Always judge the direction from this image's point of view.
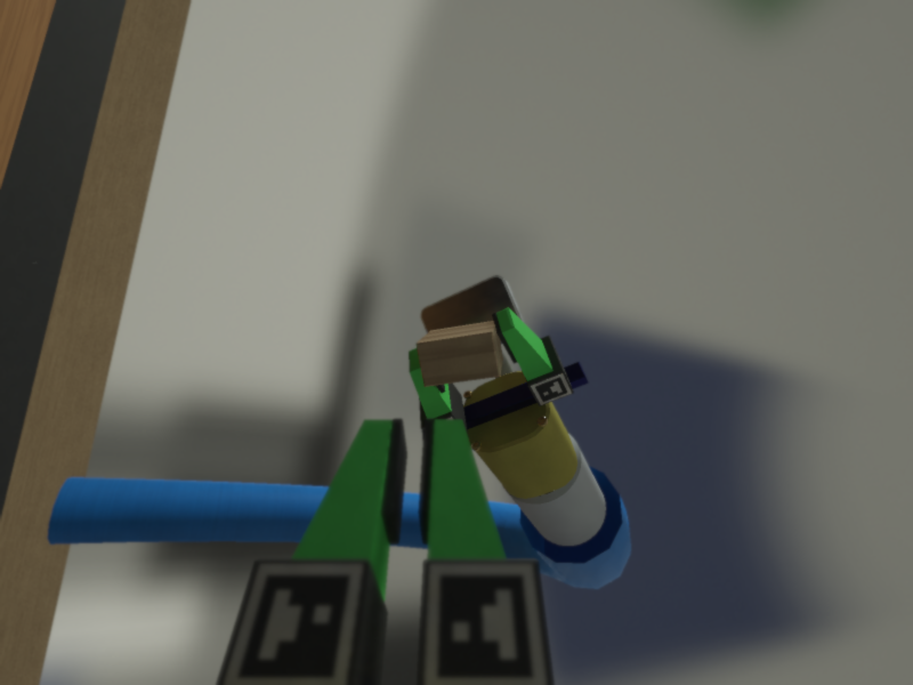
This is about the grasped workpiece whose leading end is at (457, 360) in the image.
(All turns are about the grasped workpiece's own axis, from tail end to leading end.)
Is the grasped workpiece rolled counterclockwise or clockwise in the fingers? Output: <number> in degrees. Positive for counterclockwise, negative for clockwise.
-15
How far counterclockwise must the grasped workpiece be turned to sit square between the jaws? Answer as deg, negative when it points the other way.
+15
